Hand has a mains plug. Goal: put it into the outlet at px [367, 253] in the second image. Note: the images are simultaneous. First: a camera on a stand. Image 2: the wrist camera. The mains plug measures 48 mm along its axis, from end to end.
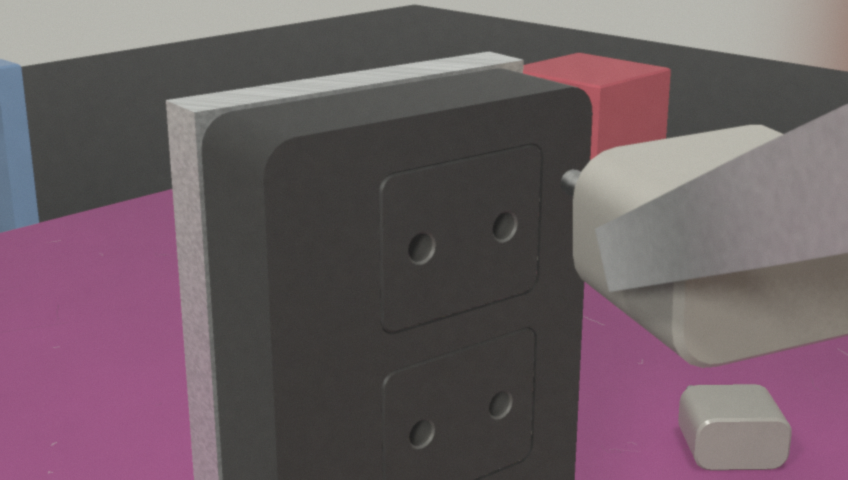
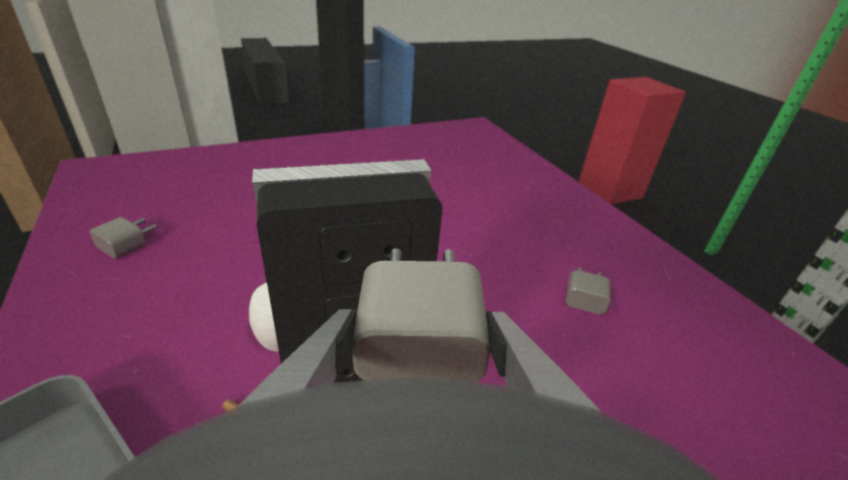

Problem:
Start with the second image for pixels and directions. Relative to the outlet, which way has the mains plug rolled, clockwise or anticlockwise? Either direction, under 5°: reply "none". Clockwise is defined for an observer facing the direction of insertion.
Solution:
none
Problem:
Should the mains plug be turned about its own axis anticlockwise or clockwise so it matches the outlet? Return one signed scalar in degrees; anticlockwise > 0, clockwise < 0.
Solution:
-3
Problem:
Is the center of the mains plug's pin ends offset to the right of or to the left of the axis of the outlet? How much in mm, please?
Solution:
Right, 20 mm
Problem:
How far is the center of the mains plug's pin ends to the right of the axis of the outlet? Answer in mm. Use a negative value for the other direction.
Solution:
20
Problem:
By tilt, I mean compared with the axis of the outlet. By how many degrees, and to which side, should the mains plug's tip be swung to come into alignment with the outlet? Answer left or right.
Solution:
16 degrees, left
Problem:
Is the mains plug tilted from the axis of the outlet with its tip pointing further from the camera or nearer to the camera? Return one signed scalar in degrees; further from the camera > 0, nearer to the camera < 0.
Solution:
4
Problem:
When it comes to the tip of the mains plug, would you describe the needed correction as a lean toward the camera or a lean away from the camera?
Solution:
Toward
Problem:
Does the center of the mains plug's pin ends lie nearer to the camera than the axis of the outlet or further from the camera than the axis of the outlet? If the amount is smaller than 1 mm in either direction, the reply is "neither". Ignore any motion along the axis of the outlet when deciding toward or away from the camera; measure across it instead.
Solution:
Nearer
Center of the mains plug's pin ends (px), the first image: (621, 172)
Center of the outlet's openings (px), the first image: (464, 237)
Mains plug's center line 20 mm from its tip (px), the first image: (685, 209)
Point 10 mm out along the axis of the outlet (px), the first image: (500, 252)
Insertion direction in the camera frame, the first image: [-0.60, -0.27, 0.75]
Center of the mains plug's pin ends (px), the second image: (422, 253)
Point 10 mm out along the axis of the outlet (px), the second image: (371, 268)
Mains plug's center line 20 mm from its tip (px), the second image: (421, 291)
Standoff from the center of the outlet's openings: 22 mm
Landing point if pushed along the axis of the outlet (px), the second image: (407, 220)
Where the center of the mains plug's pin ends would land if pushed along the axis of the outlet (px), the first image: (534, 145)
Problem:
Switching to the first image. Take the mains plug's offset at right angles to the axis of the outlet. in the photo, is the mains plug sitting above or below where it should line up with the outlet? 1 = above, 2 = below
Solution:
1
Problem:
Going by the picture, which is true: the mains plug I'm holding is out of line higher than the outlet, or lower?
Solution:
higher
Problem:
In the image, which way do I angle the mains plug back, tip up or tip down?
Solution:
Tip down
